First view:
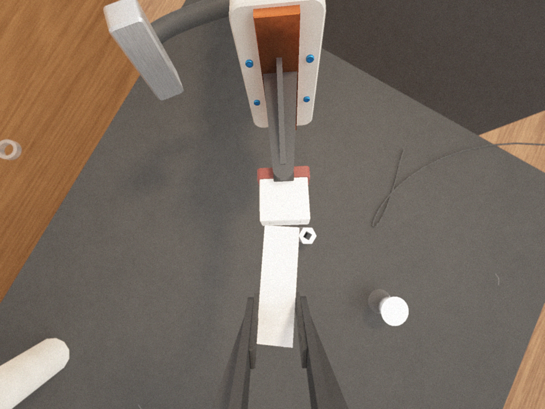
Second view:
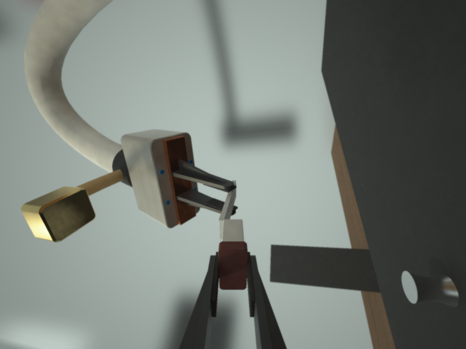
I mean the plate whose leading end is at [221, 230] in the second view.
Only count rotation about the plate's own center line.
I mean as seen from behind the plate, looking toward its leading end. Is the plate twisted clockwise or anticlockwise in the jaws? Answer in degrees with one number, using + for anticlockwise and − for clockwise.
4
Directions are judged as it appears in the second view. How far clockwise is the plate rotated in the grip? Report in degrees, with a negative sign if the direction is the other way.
4
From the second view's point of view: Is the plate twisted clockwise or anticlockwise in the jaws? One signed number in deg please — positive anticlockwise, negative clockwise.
-4
